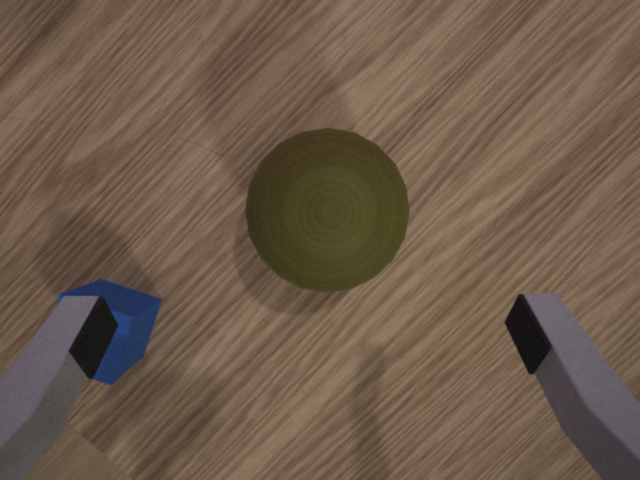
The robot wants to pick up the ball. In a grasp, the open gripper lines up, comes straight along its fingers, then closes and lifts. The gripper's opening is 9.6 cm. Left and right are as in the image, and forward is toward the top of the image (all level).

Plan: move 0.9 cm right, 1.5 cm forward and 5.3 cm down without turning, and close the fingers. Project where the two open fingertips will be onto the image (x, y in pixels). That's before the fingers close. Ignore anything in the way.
(209, 232) and (465, 231)

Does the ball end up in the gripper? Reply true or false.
true

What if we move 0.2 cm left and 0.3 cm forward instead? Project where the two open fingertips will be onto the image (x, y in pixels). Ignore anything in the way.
(103, 296) and (504, 294)

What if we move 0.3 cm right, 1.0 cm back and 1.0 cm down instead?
(144, 337) and (501, 334)

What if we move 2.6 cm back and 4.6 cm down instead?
(181, 345) and (442, 343)

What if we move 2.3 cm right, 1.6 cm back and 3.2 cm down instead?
(237, 332) and (527, 330)
